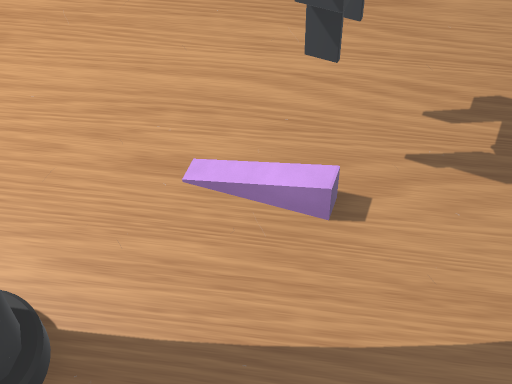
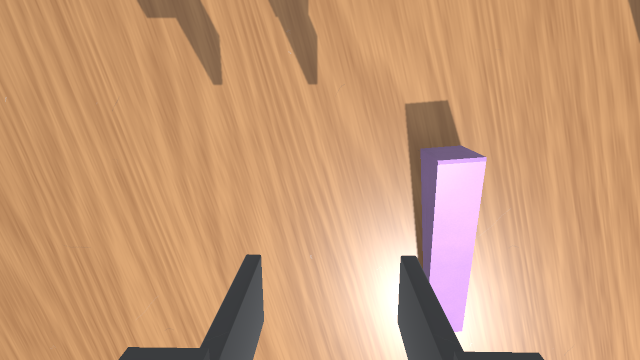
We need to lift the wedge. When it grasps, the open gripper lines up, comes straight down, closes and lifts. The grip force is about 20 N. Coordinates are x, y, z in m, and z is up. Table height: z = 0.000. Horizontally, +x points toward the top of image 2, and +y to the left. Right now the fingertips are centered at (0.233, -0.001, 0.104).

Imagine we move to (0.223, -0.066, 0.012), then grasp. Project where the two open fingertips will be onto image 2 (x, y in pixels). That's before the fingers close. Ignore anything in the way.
(410, 220) and (487, 220)

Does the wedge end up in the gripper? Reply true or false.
true

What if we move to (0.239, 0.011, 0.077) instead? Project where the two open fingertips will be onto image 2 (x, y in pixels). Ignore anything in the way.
(242, 237) and (353, 238)

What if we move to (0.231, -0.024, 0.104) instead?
(334, 296) and (470, 298)

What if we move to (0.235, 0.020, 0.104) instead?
(193, 283) and (329, 285)
